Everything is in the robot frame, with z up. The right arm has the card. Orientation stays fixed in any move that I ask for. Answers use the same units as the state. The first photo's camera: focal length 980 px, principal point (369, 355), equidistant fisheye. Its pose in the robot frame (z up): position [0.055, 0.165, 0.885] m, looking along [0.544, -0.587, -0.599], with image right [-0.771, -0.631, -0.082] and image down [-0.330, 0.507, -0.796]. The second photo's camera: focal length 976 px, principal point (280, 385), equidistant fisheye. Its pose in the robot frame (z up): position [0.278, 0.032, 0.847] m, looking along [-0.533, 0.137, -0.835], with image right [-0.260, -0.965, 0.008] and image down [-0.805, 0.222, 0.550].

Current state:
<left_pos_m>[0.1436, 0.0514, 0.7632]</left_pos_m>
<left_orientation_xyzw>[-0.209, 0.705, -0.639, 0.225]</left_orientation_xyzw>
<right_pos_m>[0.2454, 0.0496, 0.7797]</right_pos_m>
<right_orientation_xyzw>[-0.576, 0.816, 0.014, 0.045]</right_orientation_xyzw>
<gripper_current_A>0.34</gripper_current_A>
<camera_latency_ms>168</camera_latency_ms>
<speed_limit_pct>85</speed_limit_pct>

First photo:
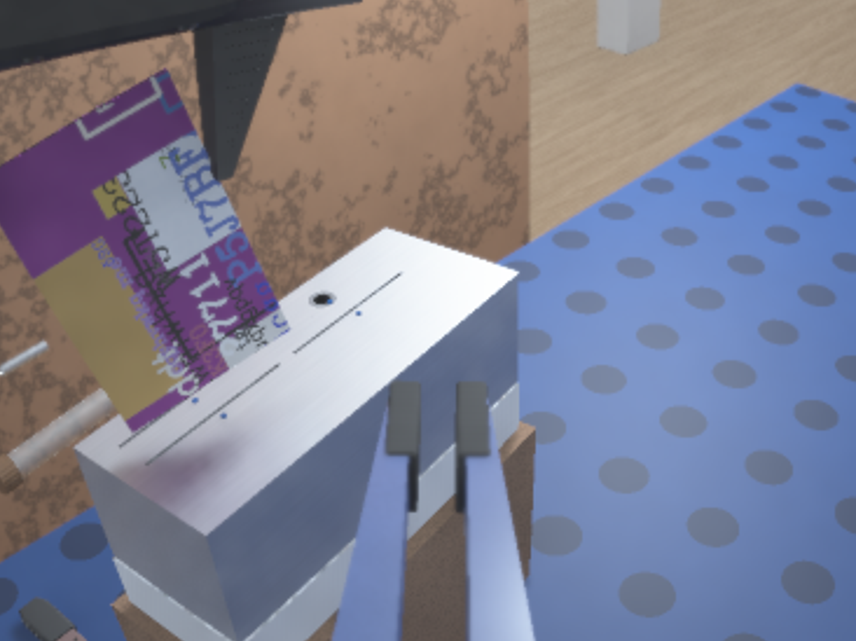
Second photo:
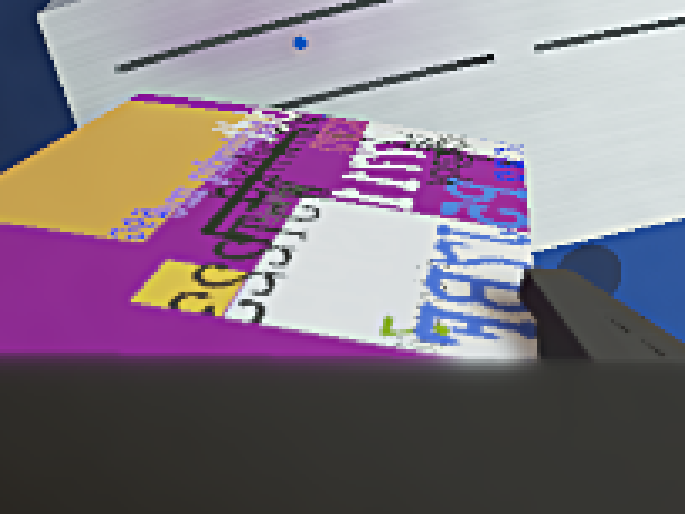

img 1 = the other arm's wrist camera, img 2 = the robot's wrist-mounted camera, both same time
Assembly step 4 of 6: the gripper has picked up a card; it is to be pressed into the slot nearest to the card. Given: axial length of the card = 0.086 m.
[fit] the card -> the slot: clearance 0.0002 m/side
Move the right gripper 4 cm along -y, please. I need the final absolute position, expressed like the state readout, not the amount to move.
[0.2454, 0.0096, 0.7797]
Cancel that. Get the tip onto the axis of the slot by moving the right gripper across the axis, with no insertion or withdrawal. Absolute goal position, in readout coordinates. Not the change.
[0.2454, 0.0508, 0.7797]
